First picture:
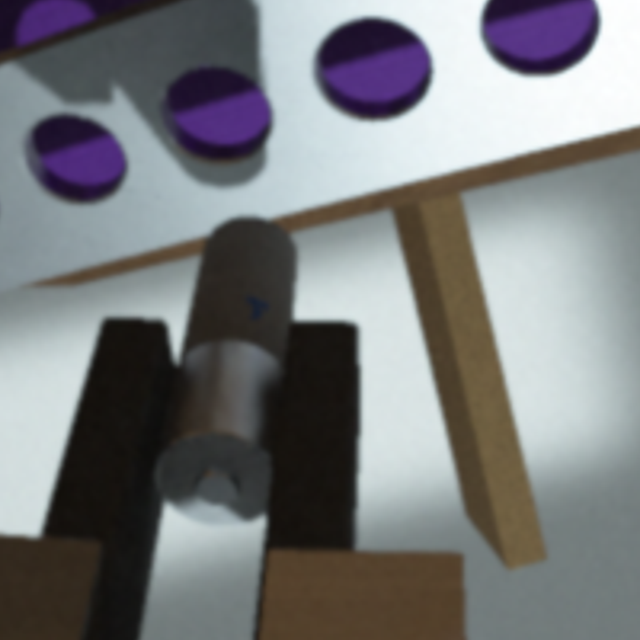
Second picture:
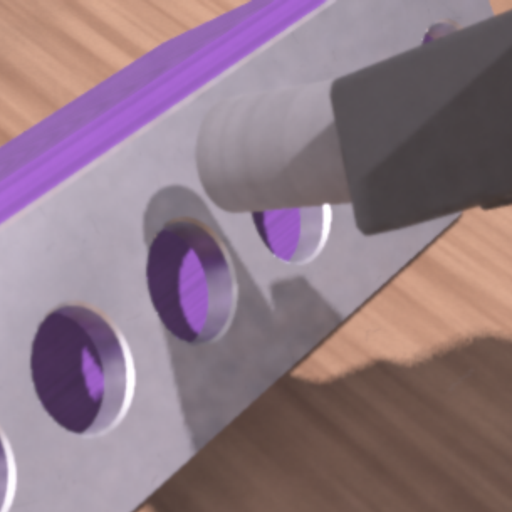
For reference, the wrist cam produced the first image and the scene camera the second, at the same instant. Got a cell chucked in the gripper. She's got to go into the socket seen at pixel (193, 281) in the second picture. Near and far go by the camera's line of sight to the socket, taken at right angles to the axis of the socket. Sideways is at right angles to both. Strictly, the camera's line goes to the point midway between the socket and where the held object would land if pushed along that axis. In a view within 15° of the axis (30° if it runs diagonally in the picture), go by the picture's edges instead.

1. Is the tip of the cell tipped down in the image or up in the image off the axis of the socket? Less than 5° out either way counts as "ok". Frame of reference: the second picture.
up

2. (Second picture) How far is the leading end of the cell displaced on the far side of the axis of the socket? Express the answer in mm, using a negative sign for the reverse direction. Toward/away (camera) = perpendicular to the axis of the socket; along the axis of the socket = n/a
-5.3
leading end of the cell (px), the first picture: (250, 257)
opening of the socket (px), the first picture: (215, 116)
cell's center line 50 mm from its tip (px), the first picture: (217, 482)
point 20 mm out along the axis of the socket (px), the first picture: (194, 193)
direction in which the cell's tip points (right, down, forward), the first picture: [-0.04, -0.49, 0.87]
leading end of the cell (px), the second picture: (233, 155)
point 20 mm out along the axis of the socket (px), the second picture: (302, 249)
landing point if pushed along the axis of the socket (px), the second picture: (139, 190)
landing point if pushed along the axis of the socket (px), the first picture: (263, 187)

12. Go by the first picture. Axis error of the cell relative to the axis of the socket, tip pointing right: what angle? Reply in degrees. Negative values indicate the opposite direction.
-0.2
